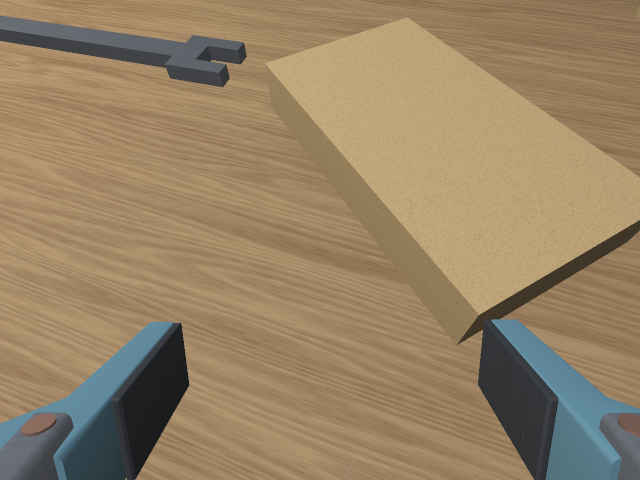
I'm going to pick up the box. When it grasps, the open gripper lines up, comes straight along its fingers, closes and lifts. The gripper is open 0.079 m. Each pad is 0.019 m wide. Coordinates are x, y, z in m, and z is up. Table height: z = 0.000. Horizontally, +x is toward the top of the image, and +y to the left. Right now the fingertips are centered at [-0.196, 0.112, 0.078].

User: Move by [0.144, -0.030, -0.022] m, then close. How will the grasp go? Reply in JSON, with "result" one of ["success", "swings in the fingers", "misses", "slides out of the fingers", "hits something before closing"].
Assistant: {"result": "misses"}

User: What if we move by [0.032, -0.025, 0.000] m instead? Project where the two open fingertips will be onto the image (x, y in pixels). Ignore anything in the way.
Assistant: [282, 253] and [535, 250]

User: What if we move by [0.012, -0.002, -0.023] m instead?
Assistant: [220, 342] and [455, 340]

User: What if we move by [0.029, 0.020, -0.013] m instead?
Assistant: [158, 285] and [388, 282]
